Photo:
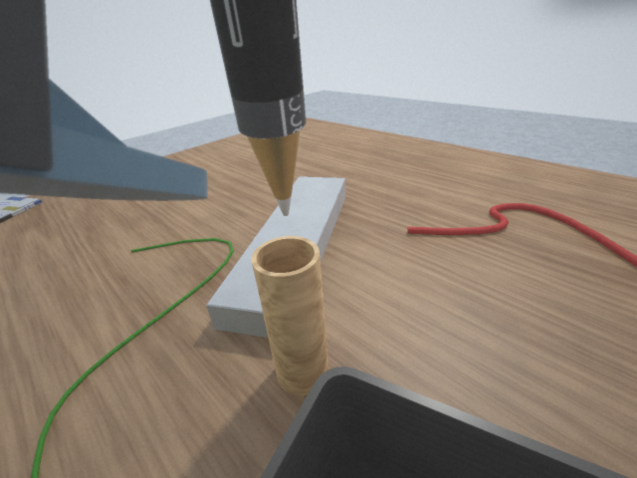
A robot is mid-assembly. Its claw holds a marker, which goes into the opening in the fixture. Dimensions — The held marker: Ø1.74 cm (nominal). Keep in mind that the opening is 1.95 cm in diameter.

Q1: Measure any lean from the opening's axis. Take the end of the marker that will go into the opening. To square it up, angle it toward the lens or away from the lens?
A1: Toward the lens
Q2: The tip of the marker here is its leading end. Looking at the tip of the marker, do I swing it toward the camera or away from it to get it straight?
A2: Toward
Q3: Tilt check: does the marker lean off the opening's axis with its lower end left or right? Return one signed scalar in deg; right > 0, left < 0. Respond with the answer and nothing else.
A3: 1
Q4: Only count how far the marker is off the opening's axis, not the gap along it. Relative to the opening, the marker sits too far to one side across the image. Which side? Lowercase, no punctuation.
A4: right
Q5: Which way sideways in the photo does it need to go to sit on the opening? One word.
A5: left
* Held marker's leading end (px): (285, 214)
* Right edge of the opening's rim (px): (314, 250)
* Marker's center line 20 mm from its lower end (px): (277, 155)
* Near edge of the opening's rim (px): (287, 272)
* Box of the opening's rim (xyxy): [256, 238, 314, 272]
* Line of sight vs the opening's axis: 55 degrees
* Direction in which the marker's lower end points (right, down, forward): [0.06, 0.75, 0.66]
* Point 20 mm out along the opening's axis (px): (277, 200)
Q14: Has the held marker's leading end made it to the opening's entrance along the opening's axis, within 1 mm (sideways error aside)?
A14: No
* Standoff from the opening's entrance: 14.7 mm
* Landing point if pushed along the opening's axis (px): (291, 252)
